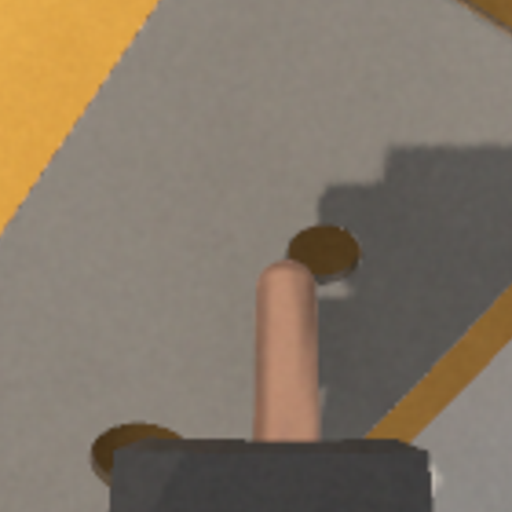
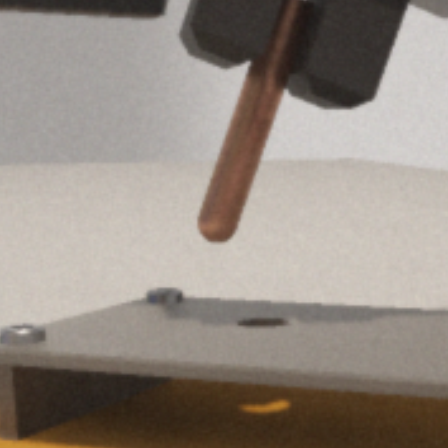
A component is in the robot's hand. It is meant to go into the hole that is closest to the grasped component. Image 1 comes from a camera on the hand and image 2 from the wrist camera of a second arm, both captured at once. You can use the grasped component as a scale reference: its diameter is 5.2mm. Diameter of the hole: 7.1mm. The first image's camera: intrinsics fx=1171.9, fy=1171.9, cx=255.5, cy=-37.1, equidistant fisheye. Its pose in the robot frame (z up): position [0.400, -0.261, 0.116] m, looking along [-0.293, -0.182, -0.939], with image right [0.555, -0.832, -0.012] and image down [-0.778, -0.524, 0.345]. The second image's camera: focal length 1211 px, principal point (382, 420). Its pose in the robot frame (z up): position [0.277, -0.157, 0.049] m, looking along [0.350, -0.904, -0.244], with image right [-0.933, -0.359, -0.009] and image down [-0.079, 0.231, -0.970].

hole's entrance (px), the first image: (323, 256)
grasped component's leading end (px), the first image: (286, 265)
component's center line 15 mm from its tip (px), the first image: (286, 422)
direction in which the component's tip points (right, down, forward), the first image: [0.01, -0.66, 0.75]
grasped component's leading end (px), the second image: (210, 242)
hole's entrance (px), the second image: (263, 322)
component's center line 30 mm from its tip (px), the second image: (289, 11)
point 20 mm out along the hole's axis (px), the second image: (258, 169)
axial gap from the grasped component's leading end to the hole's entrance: 11.2 mm
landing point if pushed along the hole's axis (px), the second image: (214, 329)
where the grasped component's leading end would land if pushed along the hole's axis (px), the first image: (284, 196)
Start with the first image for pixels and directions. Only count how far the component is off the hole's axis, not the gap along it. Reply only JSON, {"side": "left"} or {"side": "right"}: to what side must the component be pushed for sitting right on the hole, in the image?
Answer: {"side": "right"}
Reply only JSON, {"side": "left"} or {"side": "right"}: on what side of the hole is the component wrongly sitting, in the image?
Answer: {"side": "left"}
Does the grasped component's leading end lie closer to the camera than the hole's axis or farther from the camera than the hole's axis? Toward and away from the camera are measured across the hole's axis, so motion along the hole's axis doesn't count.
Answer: closer
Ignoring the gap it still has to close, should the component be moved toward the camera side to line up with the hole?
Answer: No
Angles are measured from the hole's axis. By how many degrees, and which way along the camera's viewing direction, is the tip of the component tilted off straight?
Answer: 21° toward the camera
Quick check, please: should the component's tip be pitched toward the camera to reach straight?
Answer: No
